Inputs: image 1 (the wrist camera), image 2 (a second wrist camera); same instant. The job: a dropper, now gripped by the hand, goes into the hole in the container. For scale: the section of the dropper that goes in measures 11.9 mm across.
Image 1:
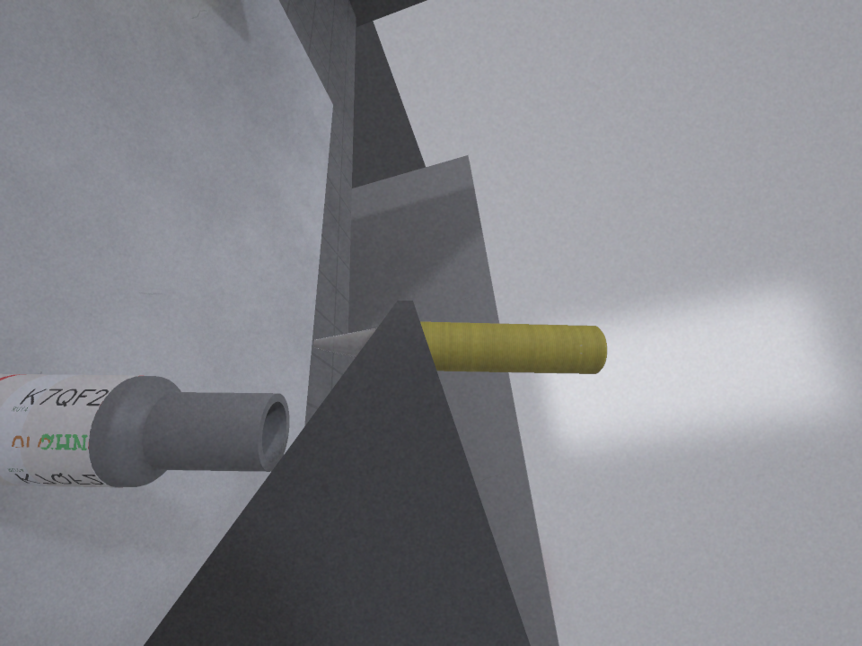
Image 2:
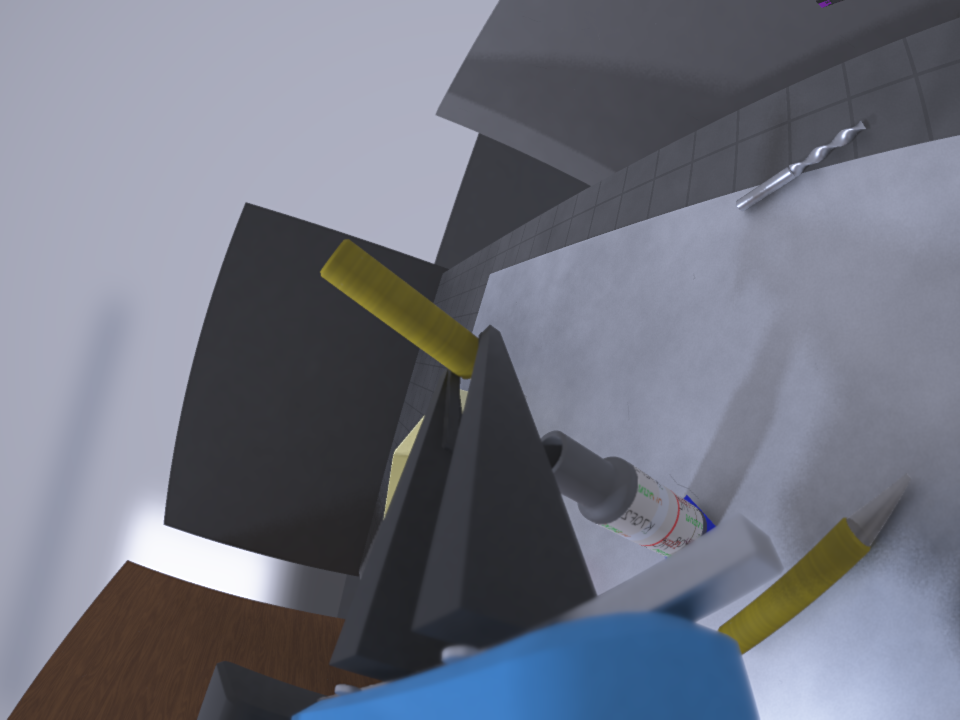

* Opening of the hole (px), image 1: [275, 431]
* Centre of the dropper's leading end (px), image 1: [314, 343]
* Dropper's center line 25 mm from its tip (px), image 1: [402, 345]
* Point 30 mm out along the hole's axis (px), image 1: [411, 433]
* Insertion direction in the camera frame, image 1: [-1.00, -0.01, 0.02]
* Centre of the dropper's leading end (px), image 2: [524, 398]
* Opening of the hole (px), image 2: [546, 455]
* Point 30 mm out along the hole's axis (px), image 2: [469, 408]
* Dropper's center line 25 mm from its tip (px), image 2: [471, 359]
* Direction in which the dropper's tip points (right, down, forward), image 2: [0.75, 0.56, 0.36]
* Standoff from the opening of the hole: 0.2 mm
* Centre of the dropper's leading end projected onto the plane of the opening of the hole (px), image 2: [524, 398]
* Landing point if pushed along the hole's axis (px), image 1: [314, 343]
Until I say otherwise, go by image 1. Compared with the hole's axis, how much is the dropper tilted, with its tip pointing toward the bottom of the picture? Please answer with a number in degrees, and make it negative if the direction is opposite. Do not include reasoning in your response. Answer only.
0
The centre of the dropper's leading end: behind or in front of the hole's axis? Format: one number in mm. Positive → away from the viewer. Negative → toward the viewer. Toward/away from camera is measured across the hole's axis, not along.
+23.4
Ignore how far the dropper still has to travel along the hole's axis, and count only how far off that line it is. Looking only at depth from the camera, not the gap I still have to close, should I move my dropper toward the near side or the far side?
Toward the near side.
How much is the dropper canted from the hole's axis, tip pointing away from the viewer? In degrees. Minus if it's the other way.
-3
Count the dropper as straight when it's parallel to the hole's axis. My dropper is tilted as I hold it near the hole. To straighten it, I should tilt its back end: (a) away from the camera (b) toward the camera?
b
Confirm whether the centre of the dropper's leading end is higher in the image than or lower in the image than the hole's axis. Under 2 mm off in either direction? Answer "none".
Higher
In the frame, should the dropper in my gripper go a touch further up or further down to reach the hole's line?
down
